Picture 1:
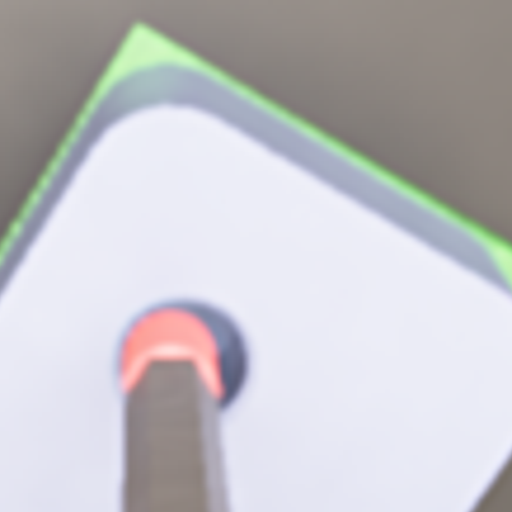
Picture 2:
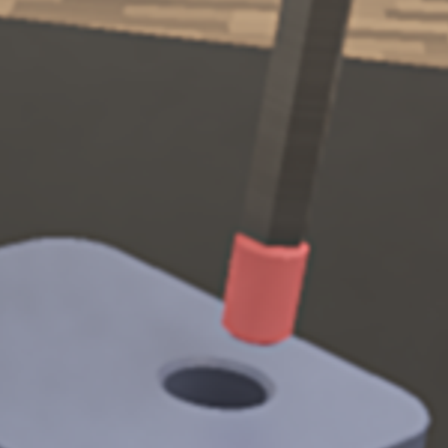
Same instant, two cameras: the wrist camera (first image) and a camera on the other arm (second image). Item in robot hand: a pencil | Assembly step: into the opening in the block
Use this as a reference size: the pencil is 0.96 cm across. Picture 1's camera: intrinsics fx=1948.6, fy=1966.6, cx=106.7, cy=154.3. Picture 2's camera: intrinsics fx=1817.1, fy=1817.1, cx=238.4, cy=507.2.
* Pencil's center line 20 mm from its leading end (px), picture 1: (171, 413)
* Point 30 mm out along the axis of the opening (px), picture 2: (243, 175)
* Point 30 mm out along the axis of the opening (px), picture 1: (192, 470)
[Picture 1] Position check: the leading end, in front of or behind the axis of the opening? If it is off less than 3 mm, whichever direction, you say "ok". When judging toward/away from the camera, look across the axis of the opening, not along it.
In front
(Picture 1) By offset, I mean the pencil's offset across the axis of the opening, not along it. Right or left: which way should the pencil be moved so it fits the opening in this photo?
right
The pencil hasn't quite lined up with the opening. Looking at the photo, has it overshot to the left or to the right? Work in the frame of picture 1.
It has overshot to the left.
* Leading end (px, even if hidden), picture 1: (168, 353)
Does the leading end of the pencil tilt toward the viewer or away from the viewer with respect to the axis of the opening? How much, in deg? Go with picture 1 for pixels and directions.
Away, 2°
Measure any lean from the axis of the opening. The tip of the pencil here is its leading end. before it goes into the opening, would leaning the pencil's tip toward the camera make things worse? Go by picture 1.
no
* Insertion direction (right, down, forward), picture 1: [0.01, -0.23, 0.97]
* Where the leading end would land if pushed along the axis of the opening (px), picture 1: (167, 331)
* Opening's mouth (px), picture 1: (184, 366)
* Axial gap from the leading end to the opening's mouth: 8 mm
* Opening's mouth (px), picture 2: (216, 382)
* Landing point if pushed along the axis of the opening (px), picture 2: (247, 383)
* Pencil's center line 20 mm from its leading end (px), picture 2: (280, 196)
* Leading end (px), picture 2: (254, 333)
